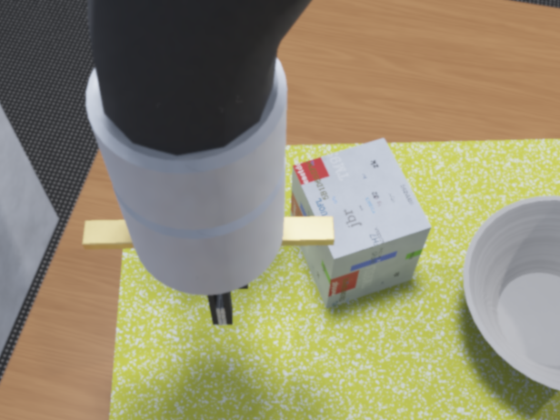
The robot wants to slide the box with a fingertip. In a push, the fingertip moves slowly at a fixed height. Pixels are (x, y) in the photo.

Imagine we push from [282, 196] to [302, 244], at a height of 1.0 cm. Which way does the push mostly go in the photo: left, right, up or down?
down

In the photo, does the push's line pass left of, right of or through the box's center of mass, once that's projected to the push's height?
Left of it

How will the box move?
It slides, and turns counterclockwise by about 30° (seen from above).
